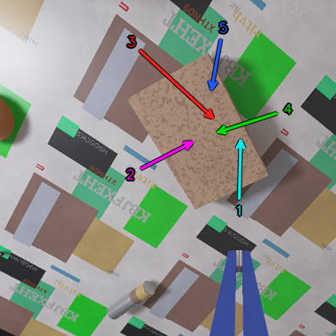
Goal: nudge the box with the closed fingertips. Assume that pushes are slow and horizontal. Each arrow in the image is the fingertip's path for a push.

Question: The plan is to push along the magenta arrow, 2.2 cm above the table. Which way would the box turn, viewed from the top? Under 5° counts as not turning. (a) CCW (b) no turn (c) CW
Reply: b
